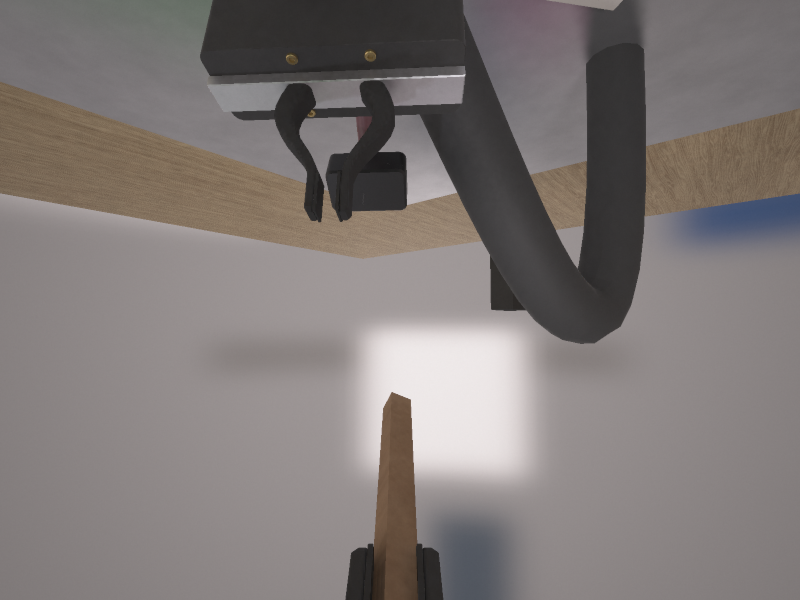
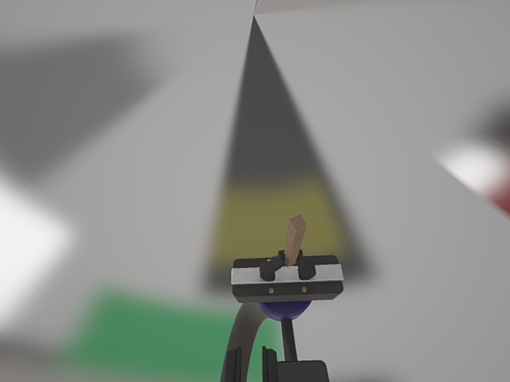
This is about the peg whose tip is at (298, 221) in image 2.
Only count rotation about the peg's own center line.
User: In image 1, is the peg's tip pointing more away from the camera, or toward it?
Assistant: away
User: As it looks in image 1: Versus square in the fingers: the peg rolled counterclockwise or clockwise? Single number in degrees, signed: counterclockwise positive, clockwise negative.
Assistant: -25
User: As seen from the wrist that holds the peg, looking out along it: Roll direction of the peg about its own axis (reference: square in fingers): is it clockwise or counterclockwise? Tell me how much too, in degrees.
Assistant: 25° clockwise
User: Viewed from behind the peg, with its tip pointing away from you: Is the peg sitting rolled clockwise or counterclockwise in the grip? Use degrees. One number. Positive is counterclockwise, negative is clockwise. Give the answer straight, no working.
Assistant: -25
